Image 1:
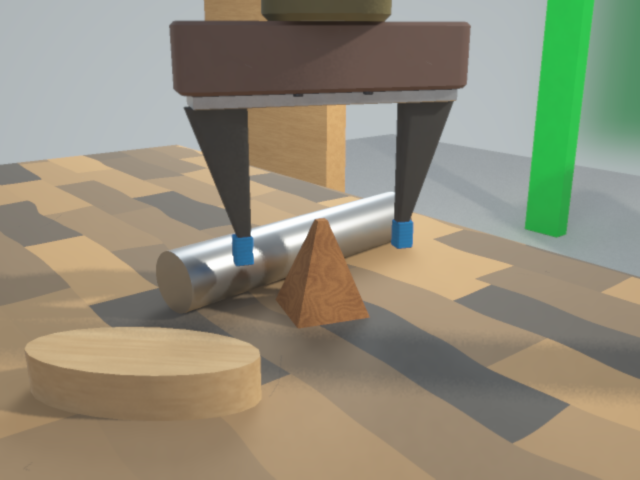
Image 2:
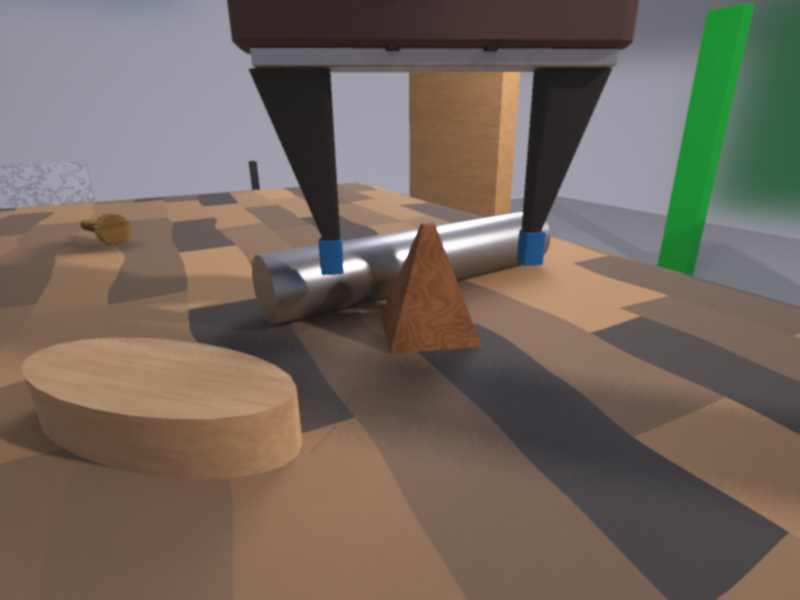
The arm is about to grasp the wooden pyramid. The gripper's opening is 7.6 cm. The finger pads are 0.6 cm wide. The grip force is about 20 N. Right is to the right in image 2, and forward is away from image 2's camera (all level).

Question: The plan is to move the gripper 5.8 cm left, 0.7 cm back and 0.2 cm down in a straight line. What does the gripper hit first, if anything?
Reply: The wooden pyramid
